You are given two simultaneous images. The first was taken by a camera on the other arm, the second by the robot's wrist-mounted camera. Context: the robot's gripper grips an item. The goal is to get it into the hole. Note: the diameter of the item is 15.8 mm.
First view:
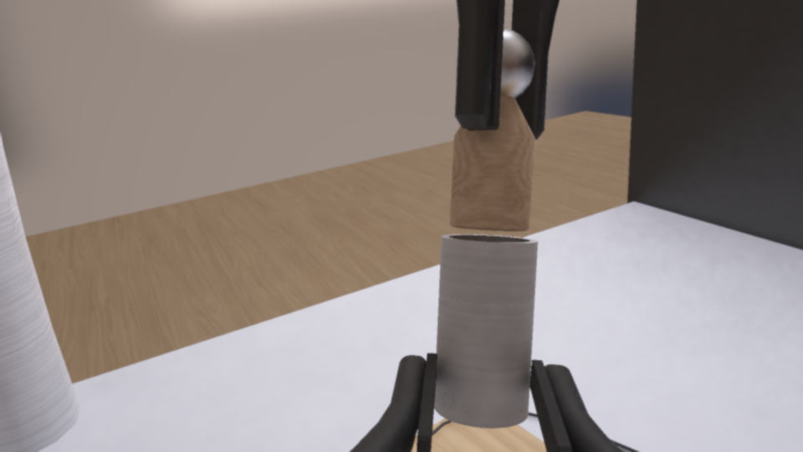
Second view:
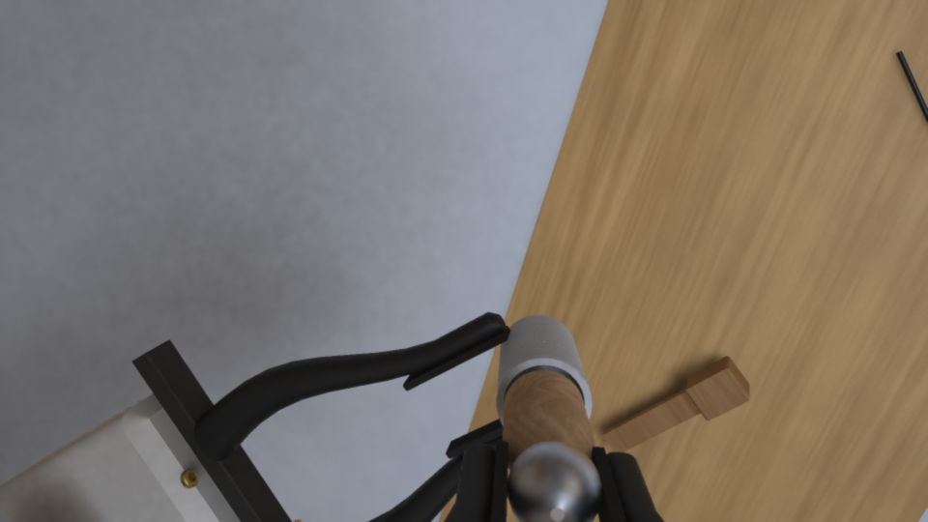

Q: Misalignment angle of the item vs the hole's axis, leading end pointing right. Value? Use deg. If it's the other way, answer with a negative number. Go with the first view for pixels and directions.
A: 0
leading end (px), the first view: (489, 228)
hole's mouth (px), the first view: (489, 238)
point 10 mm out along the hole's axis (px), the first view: (491, 188)
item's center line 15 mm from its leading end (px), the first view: (493, 153)
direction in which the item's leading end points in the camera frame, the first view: [-0.05, 1.00, 0.07]
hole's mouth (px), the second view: (543, 403)
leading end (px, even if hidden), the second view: (543, 407)
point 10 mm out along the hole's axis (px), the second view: (546, 424)
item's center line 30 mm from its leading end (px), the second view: (553, 482)
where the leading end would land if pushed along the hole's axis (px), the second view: (542, 403)
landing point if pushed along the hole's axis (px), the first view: (488, 238)
